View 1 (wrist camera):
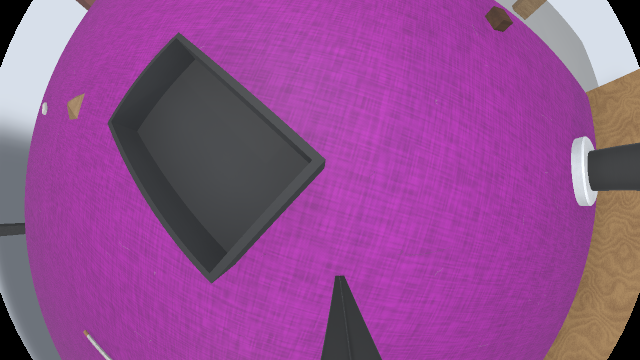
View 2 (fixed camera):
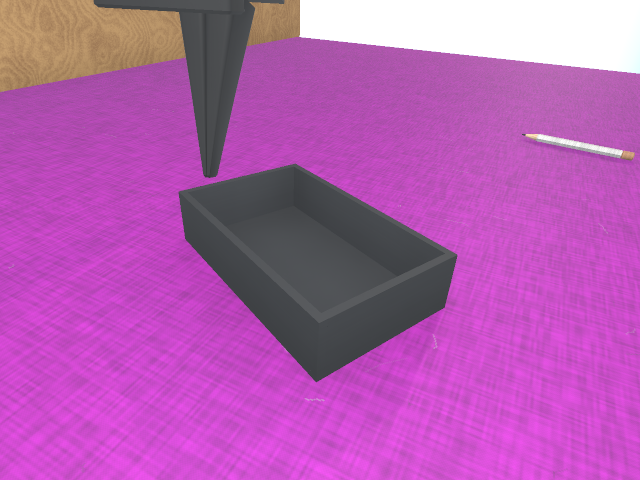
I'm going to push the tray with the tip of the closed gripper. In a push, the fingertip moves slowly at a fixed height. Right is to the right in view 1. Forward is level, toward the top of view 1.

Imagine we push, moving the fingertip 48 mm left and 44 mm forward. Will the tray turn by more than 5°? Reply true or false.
false
